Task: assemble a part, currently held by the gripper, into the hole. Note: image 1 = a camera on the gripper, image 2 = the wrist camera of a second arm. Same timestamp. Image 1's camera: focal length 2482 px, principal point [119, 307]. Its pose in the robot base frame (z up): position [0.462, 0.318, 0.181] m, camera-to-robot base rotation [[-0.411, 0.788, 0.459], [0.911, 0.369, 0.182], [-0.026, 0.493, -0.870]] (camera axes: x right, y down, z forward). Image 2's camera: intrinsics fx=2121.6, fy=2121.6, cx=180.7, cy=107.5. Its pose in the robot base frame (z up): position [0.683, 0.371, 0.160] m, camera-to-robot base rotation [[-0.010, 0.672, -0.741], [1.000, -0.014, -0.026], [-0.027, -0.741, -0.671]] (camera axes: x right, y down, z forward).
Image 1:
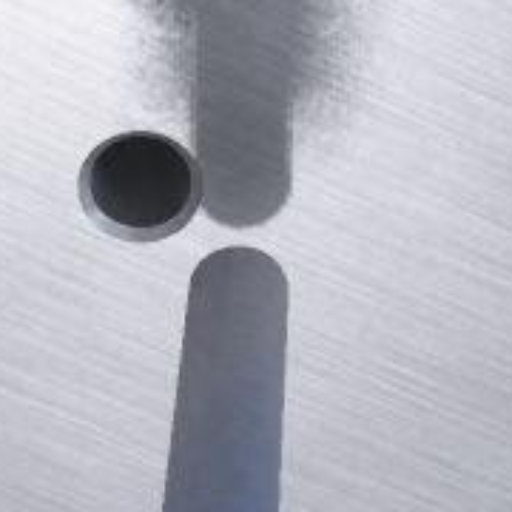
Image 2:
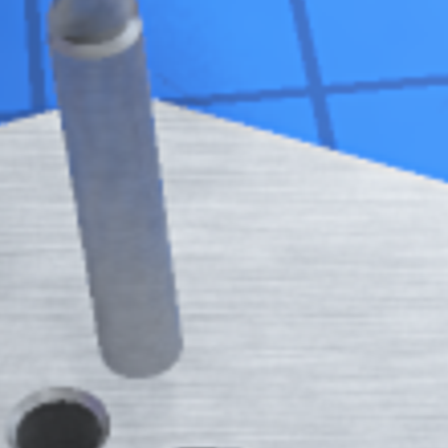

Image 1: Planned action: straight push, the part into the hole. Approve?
No. Tilt the part's rear end 3° to the right, pivoting on its leading end. Shift the part 8.1 mm to the left and 3.4 mm nearer to the camera. Then push it straight in.
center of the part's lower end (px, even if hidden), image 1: [239, 285]
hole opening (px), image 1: [140, 187]
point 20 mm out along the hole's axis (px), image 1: [135, 305]
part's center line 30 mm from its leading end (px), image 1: [222, 486]
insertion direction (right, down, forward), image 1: [0.03, -0.49, 0.87]
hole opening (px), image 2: [57, 427]
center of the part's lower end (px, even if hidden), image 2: [142, 352]
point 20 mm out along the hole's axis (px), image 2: [43, 289]
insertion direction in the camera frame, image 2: [0.03, 0.74, 0.67]
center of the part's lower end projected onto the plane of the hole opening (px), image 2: [146, 423]
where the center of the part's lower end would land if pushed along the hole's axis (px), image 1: [237, 224]
